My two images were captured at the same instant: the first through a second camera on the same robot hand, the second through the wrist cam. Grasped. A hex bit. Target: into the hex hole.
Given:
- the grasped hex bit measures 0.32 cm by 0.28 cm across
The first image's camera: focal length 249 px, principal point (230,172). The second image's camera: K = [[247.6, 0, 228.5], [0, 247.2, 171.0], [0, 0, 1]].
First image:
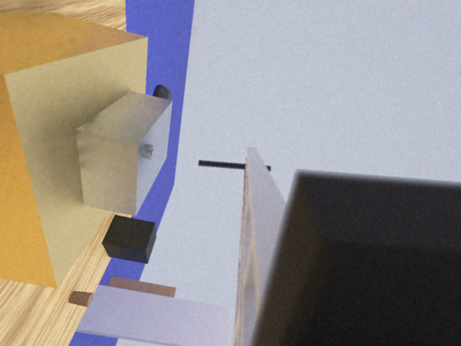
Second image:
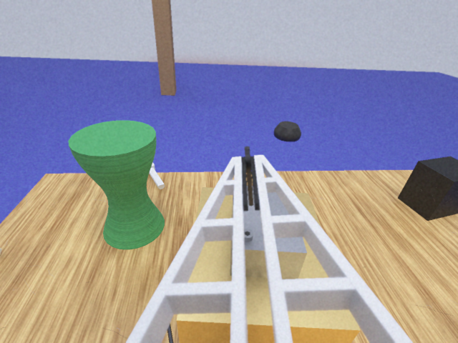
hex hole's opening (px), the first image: (152,152)
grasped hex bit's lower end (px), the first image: (198,162)
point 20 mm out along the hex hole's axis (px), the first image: (189,160)
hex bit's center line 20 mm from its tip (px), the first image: (235,165)
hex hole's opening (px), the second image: (247,233)
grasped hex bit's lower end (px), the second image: (251,204)
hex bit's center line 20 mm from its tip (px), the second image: (249,177)
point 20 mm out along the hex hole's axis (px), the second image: (250,210)
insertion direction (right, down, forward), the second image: [-0.05, 0.83, 0.56]
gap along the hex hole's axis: 24.9 mm
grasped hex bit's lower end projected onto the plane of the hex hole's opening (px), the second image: (247,233)
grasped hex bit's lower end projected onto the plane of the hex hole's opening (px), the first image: (152,152)

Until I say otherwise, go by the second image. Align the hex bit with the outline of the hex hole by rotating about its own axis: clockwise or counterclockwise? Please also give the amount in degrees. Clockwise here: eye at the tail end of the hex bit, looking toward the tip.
Can't tell exactly from this view: somewhere between 54.0 deg clockwise and 9.0 deg counterclockwise. A closer look or another angle would help.

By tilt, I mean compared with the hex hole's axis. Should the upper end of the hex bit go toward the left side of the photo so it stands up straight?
No
